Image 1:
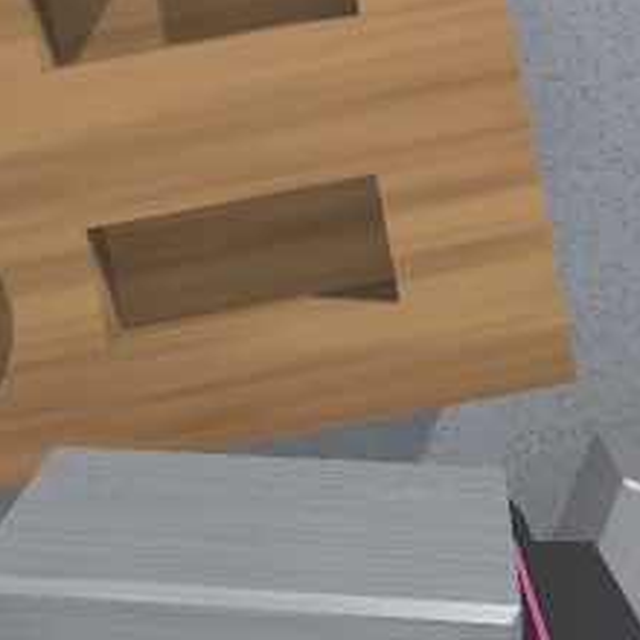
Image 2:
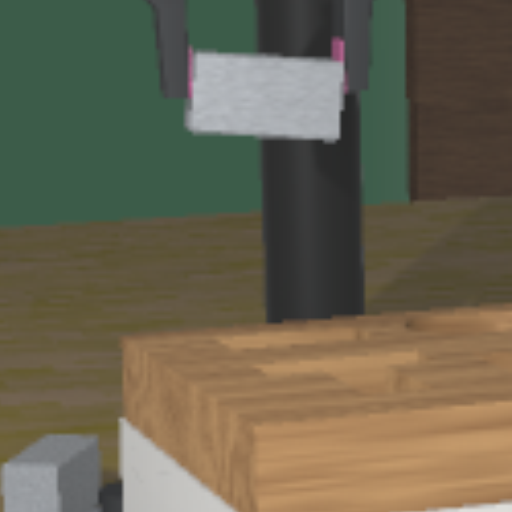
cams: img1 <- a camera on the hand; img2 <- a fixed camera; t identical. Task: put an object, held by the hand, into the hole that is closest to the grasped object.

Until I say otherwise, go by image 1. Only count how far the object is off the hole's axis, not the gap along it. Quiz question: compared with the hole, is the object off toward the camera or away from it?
Away from it
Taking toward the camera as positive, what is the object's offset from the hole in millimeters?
-10.5 mm
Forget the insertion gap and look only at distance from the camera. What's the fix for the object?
Move it toward the camera.
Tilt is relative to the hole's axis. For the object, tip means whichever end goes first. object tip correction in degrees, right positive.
-6
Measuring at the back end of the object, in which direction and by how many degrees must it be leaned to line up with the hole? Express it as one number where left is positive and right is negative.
-6°
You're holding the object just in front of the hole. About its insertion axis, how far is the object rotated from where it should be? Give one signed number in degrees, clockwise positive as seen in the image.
+11°
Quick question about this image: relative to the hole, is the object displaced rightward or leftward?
It's displaced rightward.
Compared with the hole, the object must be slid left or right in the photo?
Left
